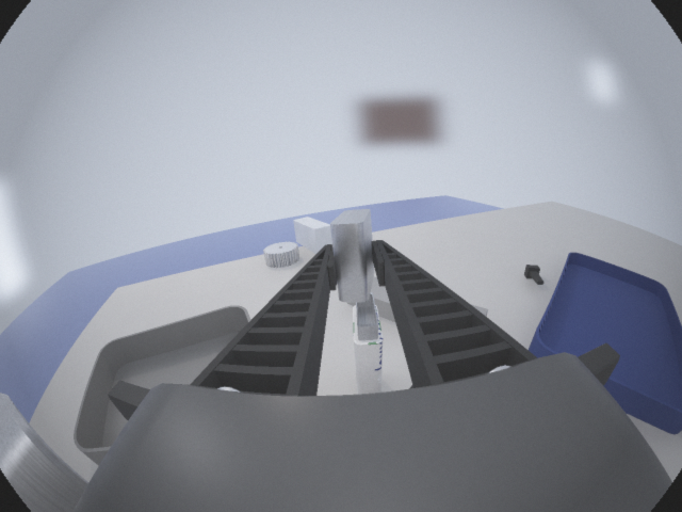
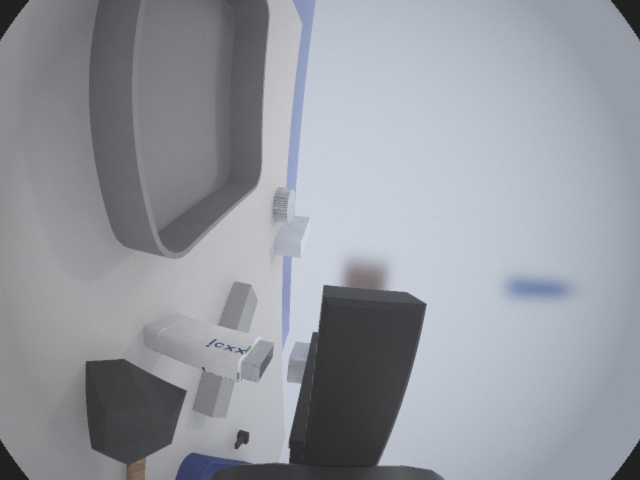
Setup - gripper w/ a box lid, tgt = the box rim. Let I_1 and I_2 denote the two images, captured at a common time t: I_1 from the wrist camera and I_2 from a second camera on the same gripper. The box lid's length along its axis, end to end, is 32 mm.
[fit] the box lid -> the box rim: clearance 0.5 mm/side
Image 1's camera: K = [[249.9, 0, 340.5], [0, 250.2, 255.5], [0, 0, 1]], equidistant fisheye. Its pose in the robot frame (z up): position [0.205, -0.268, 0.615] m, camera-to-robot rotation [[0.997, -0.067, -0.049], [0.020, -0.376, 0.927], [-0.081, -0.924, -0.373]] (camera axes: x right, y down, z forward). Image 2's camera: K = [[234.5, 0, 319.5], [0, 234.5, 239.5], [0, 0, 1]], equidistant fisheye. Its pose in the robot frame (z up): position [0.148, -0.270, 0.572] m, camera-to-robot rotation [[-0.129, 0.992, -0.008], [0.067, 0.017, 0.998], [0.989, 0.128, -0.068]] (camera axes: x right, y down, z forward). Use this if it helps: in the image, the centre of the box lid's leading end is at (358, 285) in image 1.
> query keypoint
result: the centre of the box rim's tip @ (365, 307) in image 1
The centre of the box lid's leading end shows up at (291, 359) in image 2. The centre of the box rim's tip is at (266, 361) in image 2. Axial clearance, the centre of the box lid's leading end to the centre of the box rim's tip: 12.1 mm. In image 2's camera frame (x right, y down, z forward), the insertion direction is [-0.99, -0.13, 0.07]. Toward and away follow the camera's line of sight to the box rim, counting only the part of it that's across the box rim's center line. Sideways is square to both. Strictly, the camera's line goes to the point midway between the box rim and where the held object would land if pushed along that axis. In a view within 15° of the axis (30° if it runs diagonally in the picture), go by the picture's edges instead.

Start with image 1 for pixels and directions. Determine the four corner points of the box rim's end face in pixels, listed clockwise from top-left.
(355, 293), (372, 292), (378, 325), (357, 327)
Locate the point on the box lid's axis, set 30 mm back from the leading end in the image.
(353, 221)
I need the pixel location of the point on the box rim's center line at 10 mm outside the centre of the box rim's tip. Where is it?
(365, 290)
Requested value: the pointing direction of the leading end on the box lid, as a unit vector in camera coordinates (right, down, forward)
[0.10, 0.94, 0.32]
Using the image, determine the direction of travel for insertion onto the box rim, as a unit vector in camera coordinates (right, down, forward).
[0.08, 0.92, 0.37]
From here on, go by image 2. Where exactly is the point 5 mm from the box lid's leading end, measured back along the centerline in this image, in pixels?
(301, 361)
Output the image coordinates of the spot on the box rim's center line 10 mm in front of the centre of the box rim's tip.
(286, 365)
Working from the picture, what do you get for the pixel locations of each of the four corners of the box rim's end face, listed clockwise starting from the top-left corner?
(274, 341), (273, 356), (257, 383), (258, 367)
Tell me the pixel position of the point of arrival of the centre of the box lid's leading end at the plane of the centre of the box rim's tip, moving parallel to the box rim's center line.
(267, 355)
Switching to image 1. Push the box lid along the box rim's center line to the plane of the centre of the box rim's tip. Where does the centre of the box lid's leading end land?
(359, 306)
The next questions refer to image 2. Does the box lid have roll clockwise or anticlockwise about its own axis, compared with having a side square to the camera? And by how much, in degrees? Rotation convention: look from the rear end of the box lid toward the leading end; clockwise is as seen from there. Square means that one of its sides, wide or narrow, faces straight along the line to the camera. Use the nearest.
Anticlockwise, 19°
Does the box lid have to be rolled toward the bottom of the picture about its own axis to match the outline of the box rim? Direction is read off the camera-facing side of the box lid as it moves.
Yes
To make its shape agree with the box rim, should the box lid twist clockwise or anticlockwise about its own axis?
Anticlockwise
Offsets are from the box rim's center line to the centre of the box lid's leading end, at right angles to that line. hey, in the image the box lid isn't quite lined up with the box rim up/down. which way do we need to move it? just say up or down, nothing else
down
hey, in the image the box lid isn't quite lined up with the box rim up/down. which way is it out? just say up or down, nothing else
up
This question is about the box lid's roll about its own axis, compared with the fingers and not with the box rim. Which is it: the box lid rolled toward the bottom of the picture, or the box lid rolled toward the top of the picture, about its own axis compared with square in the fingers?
Up
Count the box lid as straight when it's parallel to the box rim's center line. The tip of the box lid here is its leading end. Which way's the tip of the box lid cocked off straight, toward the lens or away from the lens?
Toward
